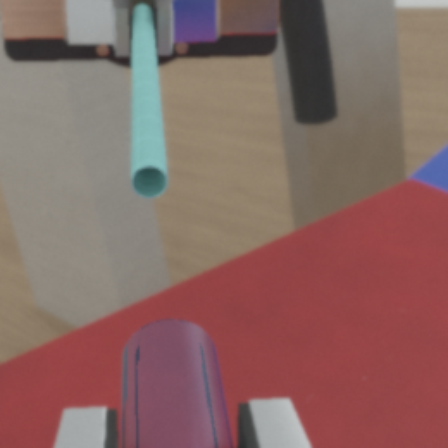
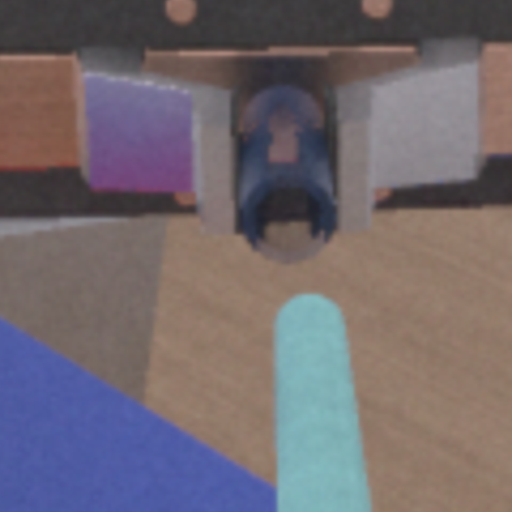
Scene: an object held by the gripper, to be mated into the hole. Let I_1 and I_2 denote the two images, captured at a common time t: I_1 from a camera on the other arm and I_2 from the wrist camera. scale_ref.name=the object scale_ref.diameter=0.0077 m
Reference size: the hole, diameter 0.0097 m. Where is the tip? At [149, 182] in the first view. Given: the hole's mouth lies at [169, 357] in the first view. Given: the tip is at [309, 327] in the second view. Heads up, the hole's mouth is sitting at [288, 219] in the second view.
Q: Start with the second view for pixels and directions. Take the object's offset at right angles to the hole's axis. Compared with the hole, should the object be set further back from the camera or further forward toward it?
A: Further back
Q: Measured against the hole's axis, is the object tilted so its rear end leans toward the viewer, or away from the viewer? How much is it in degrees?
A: 5 degrees toward
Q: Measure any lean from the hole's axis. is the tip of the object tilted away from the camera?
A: yes
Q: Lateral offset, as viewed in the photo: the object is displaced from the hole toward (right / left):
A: Right
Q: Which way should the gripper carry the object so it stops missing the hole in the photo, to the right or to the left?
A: It should carry it to the left.
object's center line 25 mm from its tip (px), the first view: [147, 133]
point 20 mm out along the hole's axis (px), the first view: [163, 282]
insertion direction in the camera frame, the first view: [0.06, 0.34, -0.94]
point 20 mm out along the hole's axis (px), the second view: [291, 268]
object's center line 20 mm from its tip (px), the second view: [314, 387]
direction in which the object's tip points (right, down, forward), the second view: [-0.02, -0.27, 0.96]
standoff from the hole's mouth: 52.1 mm
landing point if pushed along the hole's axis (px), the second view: [297, 187]
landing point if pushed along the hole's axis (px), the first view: [159, 330]
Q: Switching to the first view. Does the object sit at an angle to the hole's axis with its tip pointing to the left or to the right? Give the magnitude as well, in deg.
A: 1 degree left
